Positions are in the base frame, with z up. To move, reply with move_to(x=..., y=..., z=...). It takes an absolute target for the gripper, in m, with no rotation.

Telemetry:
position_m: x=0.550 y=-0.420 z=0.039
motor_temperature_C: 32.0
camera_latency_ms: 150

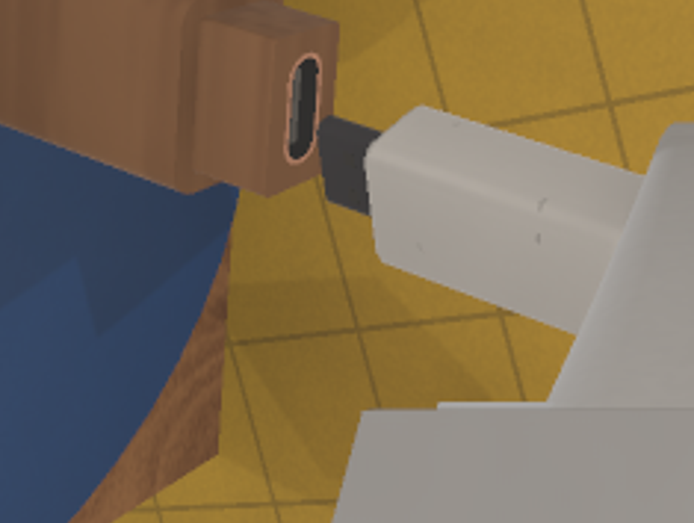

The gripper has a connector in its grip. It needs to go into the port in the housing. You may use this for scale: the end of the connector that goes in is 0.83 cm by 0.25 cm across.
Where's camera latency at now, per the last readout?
150 ms
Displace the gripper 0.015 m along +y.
move_to(x=0.550, y=-0.405, z=0.039)
